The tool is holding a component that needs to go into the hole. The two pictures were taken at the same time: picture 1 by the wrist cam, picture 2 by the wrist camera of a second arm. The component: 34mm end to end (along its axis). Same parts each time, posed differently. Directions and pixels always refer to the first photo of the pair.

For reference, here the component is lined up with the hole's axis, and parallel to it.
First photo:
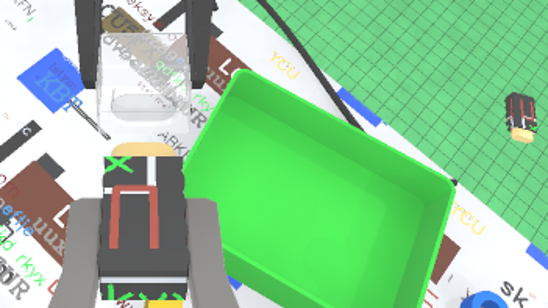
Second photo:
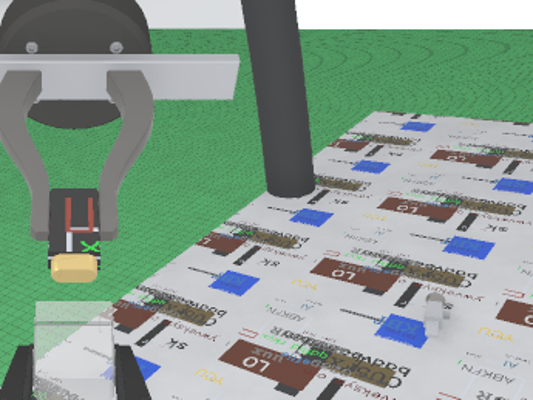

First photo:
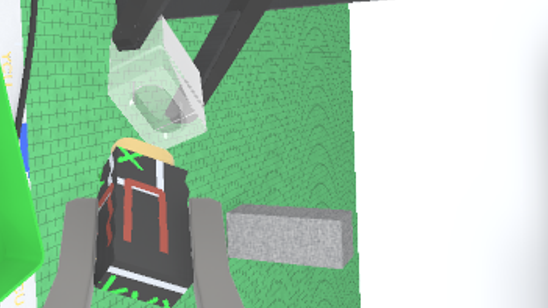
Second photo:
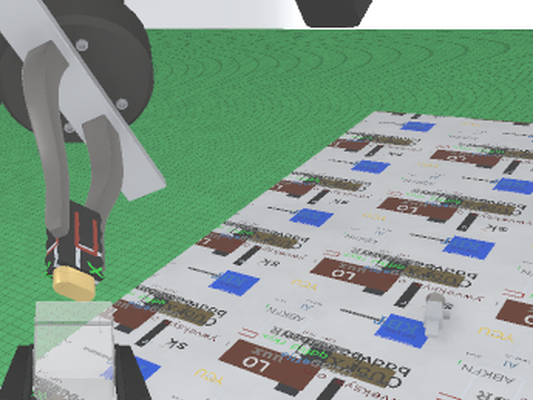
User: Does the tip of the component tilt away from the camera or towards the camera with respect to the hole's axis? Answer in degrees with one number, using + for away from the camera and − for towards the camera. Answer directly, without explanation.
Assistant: 0
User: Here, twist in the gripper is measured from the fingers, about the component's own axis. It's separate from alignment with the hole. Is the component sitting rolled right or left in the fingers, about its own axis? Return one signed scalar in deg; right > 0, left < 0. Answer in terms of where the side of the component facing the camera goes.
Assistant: 26
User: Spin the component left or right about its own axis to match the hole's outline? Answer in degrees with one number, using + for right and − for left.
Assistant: 34
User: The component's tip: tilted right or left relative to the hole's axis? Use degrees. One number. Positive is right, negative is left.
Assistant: 0
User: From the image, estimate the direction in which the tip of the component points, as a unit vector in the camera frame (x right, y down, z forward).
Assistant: [-0.01, -0.61, 0.79]

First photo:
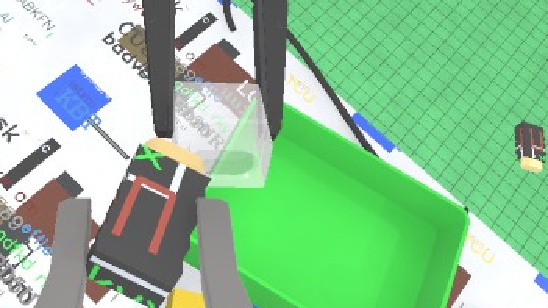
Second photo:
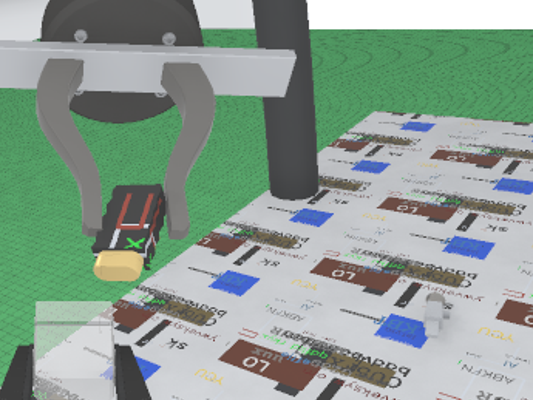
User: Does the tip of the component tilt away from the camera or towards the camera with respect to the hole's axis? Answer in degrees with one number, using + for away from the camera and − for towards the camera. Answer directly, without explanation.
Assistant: 3
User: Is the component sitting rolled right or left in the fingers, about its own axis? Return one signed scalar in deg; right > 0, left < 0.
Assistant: 20
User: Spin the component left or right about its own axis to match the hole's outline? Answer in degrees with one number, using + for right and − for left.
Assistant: -18
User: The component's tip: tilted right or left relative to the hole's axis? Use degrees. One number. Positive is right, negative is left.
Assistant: 17
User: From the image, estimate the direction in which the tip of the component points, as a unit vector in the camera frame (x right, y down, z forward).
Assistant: [0.29, -0.58, 0.76]

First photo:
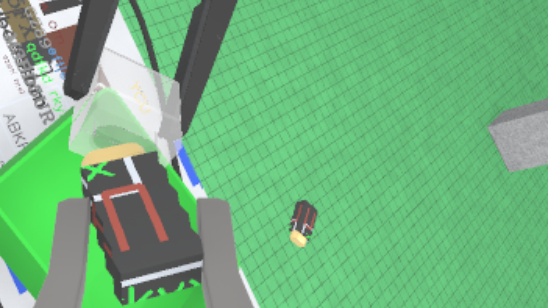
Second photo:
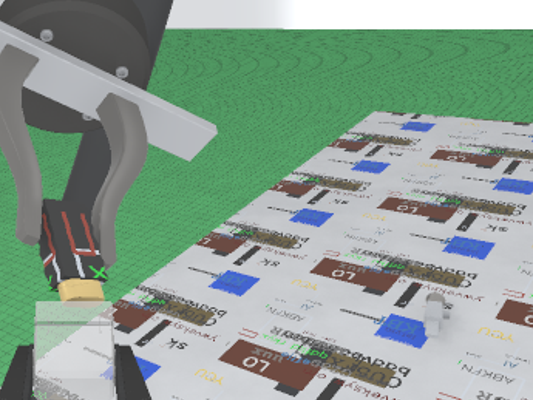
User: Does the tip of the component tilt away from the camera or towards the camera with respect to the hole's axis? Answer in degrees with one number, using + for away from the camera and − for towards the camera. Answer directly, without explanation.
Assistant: 4
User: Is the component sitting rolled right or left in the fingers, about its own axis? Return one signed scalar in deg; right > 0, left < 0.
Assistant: 0
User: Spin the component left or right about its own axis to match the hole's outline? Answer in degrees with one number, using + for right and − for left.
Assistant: 30
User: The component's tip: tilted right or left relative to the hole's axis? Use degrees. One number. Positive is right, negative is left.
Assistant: -18
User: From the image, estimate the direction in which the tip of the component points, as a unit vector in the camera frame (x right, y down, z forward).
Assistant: [-0.30, -0.56, 0.77]
